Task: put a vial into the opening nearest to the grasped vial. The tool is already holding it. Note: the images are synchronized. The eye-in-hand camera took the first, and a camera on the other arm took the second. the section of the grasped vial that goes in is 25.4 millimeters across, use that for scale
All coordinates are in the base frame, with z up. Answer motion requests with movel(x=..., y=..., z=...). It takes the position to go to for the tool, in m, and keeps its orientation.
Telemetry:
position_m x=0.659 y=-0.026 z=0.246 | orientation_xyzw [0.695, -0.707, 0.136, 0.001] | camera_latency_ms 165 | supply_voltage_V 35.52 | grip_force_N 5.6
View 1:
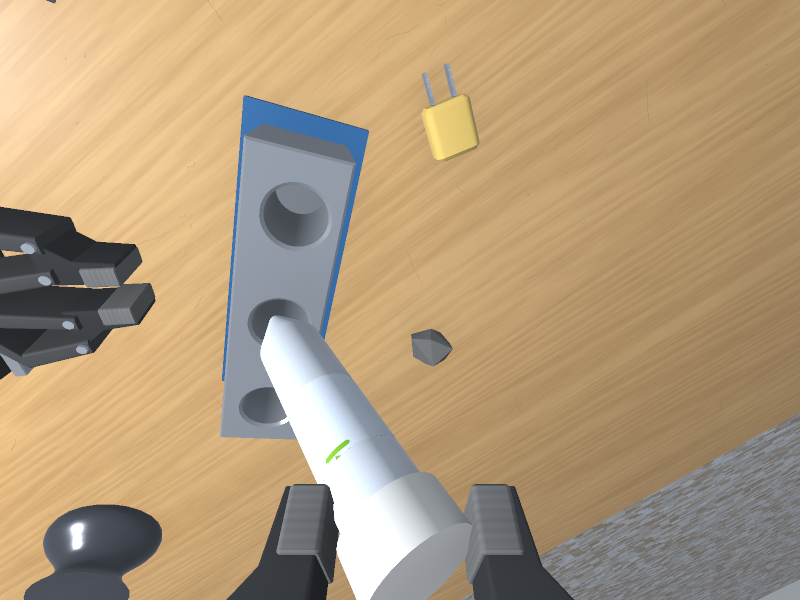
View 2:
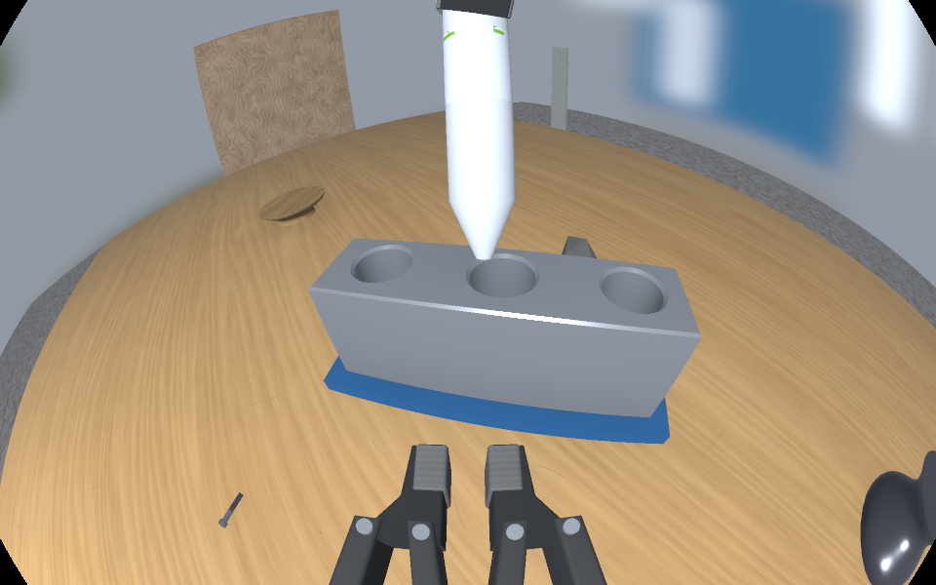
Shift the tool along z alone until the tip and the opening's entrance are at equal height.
movel(x=0.659, y=-0.026, z=0.238)
